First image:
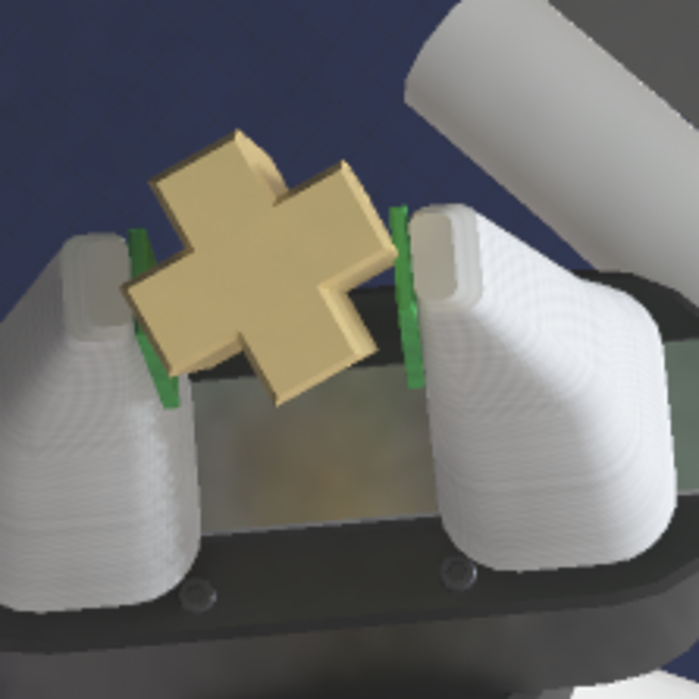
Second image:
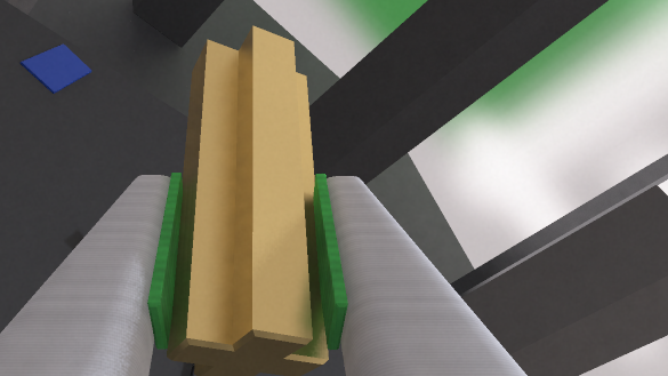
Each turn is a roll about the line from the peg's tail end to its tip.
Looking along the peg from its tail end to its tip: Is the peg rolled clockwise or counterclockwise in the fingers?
Clockwise
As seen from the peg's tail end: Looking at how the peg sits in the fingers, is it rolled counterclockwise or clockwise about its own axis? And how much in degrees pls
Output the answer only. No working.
24 degrees clockwise
